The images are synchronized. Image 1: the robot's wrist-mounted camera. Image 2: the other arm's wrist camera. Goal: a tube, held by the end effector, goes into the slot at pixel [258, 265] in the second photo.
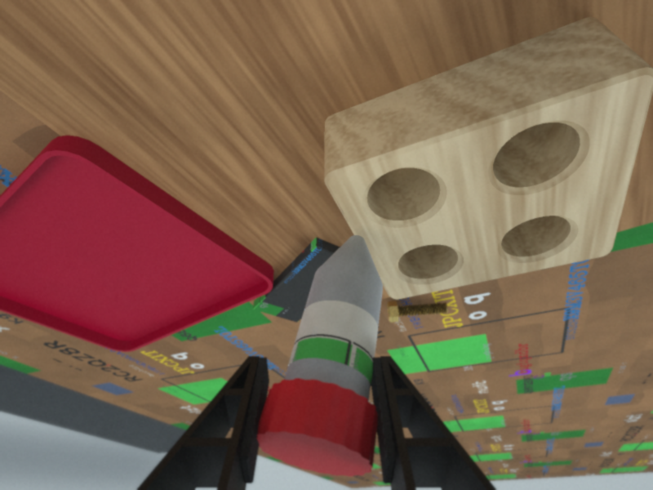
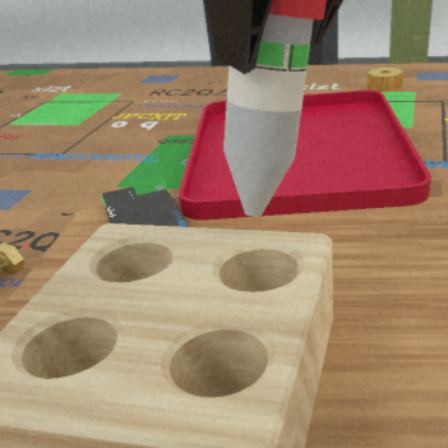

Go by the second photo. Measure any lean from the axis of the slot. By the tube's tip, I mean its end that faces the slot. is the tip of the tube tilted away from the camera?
no
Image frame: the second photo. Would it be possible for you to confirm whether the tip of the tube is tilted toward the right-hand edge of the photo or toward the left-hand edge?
It is tilted toward the left-hand edge.
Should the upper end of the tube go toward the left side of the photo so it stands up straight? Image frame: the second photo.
Yes
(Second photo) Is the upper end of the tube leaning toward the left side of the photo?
No
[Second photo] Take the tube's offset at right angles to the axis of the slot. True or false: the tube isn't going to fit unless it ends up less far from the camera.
True
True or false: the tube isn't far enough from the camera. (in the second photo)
False
